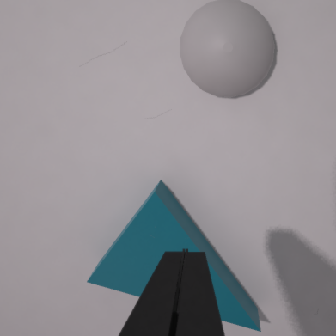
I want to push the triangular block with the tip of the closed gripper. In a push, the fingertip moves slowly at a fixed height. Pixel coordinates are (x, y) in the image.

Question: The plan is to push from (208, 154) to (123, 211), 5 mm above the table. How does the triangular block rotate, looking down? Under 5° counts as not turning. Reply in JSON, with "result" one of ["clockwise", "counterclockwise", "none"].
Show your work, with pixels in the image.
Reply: In the image, it goes mostly left.
The center of mass is at (171, 260). Projected to the push's height, it's at (172, 255).
The push's line passes above the center of mass.
Pushing left, above the center of mass, turns it counterclockwise.
Answer: {"result": "counterclockwise"}
